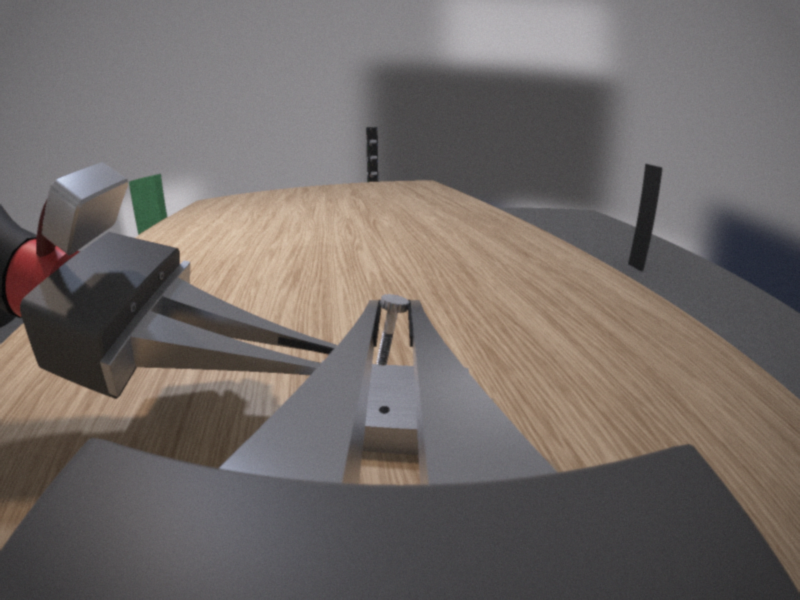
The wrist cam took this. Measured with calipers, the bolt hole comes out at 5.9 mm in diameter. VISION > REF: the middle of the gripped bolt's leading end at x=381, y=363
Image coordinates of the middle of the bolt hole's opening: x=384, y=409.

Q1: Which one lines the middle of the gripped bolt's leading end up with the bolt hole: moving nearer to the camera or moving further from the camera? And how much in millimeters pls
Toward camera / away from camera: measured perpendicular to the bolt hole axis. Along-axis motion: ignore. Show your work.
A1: Bottom at x=381, y=363, bolt hole at x=384, y=409
Gap along the axis ≈ 33.2 mm
Pushed straight in, it lands at x=383, y=414
Its miss has a component of 4.4 px nearer to the camera
Scale that way ≈ 1.36 px/mm
Offset = 4.4 / 1.36 = 3.2 mm
Answer: 3.2 mm further

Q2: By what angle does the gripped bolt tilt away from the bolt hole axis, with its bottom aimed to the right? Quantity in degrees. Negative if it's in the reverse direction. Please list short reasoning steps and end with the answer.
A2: Bottom at x=381, y=363
30 mm back along its center line: x=394, y=302
If it were straight, that would be at x=379, y=304
The difference has a component of 15.3 px to the right
At about 2.4 px/mm, that's 15.3 / 2.4 = 6.4 mm
Its rear end leans asin(6.4 / 30) = 12° that way, so its bottom points to the left
Answer: -12

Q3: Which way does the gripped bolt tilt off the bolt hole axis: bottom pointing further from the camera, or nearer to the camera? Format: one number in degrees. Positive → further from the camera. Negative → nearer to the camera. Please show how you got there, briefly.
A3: If it were straight, the gripped bolt would be seen about 53° from end-on
It's seen about 61° from end-on
Its rear end leans 61 - 53 = 8° further from the camera, so its bottom points nearer to the camera
Answer: -8

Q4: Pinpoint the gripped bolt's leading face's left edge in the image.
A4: x=376, y=362

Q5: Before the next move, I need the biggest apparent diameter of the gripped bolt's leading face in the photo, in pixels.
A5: 10

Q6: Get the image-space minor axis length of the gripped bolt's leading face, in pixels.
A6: 5

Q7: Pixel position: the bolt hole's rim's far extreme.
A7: x=384, y=405

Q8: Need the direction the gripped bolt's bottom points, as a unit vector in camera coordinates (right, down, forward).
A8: [-0.20, 0.93, 0.31]

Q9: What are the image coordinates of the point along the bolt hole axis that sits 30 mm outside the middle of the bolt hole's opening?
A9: x=382, y=364
